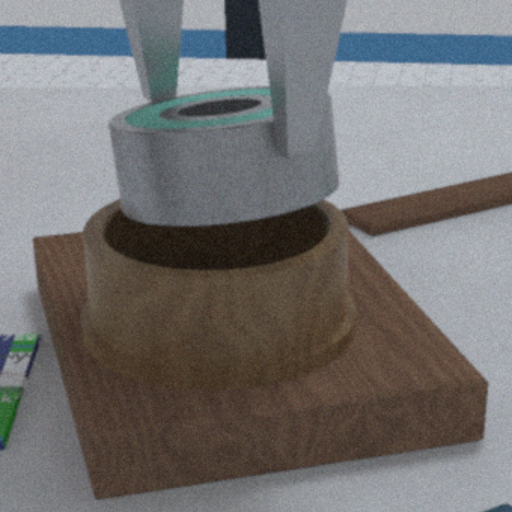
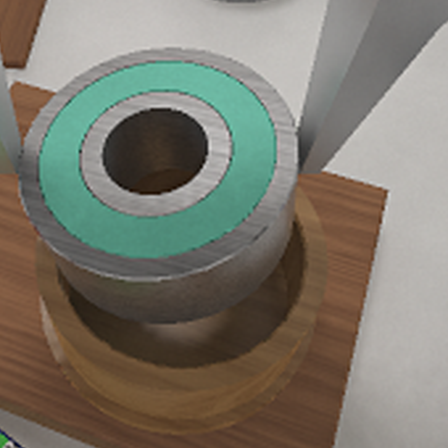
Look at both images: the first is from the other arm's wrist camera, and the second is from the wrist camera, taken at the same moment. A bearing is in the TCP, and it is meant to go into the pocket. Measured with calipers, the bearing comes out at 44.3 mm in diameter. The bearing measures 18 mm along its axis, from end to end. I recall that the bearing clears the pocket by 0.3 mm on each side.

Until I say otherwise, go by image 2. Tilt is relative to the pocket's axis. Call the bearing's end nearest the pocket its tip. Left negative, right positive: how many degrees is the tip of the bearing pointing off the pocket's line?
7.9°

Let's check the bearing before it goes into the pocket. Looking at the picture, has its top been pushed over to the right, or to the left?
Left

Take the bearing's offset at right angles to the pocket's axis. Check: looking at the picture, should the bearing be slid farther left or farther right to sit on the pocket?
Farther right

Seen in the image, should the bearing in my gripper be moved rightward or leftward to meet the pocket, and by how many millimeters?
Rightward, 2.6 mm

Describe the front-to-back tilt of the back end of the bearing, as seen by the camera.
Leaning toward the camera

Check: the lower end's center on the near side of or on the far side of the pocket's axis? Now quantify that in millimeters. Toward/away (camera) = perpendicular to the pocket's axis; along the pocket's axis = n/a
far side, 5.1 mm

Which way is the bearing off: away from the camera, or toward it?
away
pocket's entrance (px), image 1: (215,225)
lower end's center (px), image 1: (230,194)
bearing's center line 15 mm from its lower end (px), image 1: (221,120)
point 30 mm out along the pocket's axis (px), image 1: (211,76)
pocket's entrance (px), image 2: (181,245)
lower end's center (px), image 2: (168,207)
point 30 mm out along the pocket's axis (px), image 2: (187,142)
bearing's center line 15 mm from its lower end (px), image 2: (157,159)
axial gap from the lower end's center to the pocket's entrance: 4.7 mm
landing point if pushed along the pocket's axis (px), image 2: (168,220)
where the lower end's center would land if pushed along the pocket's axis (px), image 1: (230,216)
